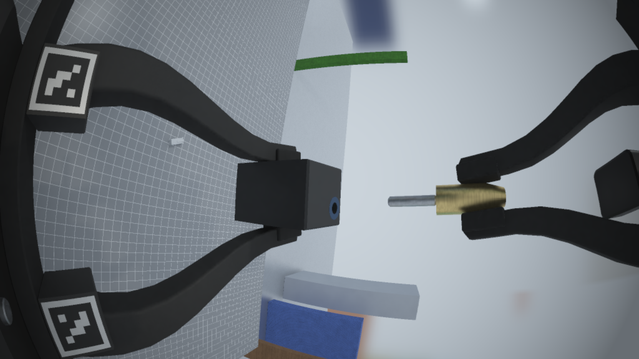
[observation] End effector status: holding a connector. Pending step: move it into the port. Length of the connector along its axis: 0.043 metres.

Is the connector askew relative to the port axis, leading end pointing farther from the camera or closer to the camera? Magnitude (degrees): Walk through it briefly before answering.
If it were straight, the connector would be seen about 76° from end-on
It's seen about 77° from end-on
Its tail end leans 77 - 76 = 1° farther from the camera, so its leading end points closer to the camera
=> closer, 1 deg
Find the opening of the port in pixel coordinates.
(334, 208)
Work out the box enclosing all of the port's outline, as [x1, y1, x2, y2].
[331, 202, 337, 214]
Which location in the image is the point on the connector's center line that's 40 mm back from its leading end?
(495, 197)
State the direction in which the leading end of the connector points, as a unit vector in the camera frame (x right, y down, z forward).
[-0.87, 0.05, 0.48]
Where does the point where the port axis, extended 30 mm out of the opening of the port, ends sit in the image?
(408, 211)
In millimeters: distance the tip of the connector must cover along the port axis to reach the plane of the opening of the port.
21.9 mm
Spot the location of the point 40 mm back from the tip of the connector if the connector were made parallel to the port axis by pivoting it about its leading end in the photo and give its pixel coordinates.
(495, 203)
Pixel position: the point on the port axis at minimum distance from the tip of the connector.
(387, 210)
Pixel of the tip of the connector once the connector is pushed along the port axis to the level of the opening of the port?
(336, 200)
